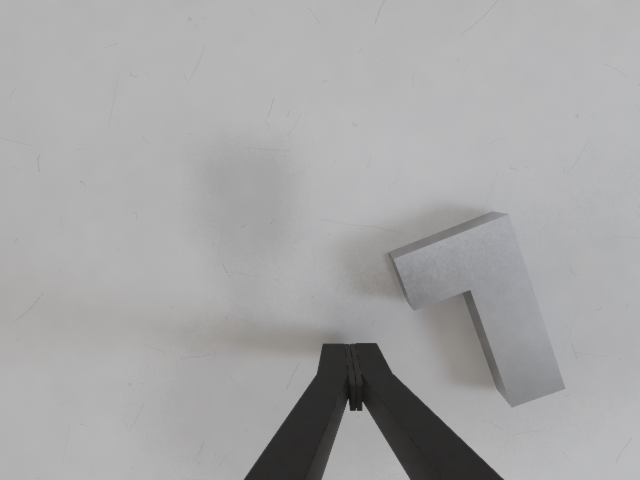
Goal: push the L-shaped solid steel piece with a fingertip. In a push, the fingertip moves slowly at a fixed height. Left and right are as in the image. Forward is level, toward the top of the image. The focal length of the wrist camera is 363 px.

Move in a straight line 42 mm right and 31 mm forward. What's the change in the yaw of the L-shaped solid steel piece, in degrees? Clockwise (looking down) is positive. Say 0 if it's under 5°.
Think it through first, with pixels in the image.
The push goes from [349, 354] to [457, 281].
In the image, it goes mostly right.
The center of mass is at [485, 300].
The push's line passes above the center of mass.
Pushing right, above the center of mass, turns it clockwise.
Answer: 21

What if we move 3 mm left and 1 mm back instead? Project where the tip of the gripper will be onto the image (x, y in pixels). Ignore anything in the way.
[341, 356]

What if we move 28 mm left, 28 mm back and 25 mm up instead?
[274, 461]

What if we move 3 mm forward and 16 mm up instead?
[353, 368]

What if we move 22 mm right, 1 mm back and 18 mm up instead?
[413, 382]

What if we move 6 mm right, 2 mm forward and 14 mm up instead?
[368, 367]
